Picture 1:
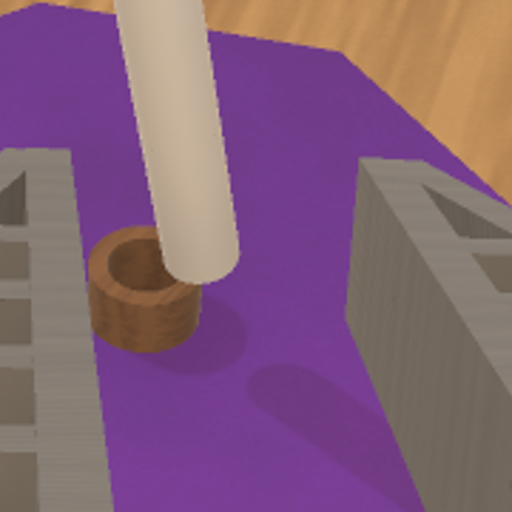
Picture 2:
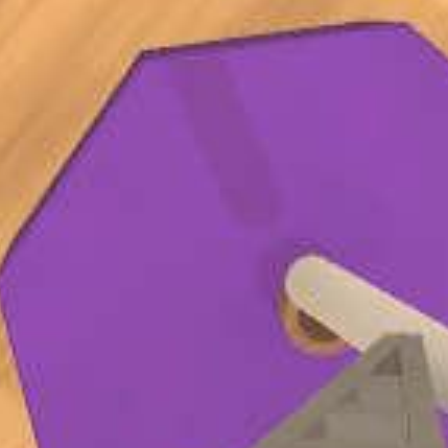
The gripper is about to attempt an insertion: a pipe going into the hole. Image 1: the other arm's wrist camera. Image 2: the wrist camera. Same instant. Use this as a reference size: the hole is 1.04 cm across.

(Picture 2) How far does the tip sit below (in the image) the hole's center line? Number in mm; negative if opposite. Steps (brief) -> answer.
Tip at x=311, y=282, hole at x=324, y=316
Gap along the axis ≈ 8.0 mm
Pushed straight in, it lands at x=305, y=273
Its miss has a component of 44.5 px up in the image
Scale that way ≈ 5.17 px/mm
Offset = 44.5 / 5.17 = 8.6 mm
Final answer: -8.6
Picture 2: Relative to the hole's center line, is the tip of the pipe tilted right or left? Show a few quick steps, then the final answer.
Tip at x=311, y=282
50 mm back along its center line: x=426, y=355
If it were straight, that would be at x=361, y=360
The difference has a component of 67.0 px right
At about 6.84 px/mm, that's 67.0 / 6.84 = 9.8 mm
Its back end leans asin(9.8 / 50) = 11° that way, so its tip points left
Final answer: Left
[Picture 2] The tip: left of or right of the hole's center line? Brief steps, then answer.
Tip at x=311, y=282, hole at x=324, y=316
Gap along the axis ≈ 8.0 mm
Pushed straight in, it lands at x=305, y=273
Its miss has a component of 17.7 px left
Scale that way ≈ 5.25 px/mm
Offset = 17.7 / 5.25 = 3.4 mm
Final answer: Left
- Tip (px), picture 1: x=201, y=254
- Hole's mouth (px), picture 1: x=146, y=264
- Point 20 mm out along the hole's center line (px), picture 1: x=152, y=150
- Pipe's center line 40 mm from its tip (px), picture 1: x=161, y=23
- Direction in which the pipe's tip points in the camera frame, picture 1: [0.15, 0.63, 0.76]
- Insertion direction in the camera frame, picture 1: [-0.03, 0.70, 0.72]
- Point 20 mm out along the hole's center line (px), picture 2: x=341, y=345
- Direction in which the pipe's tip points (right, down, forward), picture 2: [-0.41, -0.33, 0.85]
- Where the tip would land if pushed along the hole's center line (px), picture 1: x=197, y=299
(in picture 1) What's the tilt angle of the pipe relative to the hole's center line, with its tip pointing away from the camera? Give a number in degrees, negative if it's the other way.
5
